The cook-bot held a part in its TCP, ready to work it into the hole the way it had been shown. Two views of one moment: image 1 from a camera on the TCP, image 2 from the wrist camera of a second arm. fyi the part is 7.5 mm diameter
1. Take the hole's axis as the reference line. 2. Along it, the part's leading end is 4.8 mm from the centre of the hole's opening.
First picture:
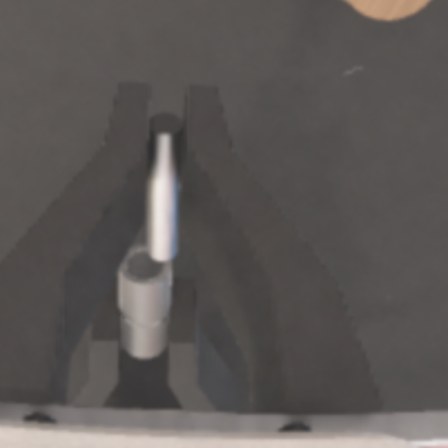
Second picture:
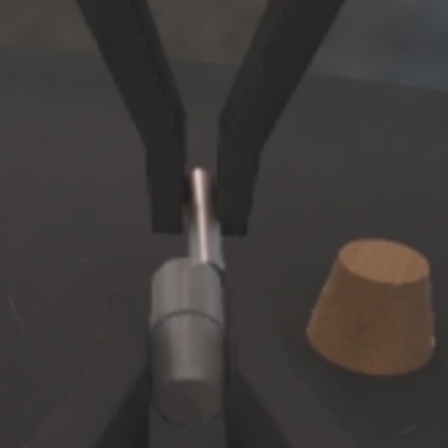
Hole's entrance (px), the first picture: (145, 263)
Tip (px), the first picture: (162, 249)
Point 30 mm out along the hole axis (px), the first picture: (146, 178)
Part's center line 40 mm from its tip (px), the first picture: (165, 125)
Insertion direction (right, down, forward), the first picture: [0.01, 0.76, 0.65]
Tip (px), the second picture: (206, 276)
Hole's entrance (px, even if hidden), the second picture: (186, 286)
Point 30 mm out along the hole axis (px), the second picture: (183, 211)
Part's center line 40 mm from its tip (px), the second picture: (199, 184)
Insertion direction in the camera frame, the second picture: [-0.02, 0.59, -0.81]
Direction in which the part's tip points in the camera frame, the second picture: [-0.02, 0.59, -0.81]
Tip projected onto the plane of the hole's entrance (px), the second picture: (207, 290)
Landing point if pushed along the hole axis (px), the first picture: (161, 261)
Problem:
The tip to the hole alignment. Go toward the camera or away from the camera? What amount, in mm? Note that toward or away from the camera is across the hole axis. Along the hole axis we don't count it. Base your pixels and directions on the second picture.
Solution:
Toward, 1 mm
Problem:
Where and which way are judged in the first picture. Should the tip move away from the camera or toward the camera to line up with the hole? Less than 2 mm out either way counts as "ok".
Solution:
ok
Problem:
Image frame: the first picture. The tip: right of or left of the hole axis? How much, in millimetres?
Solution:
Right, 4 mm
